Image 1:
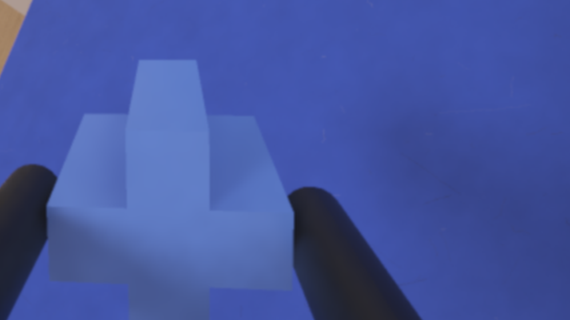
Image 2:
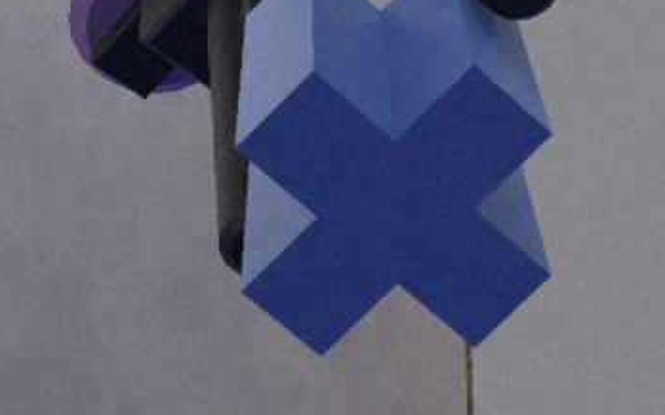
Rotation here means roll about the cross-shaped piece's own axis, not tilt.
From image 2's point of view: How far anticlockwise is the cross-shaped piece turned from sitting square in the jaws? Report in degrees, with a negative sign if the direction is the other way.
-3
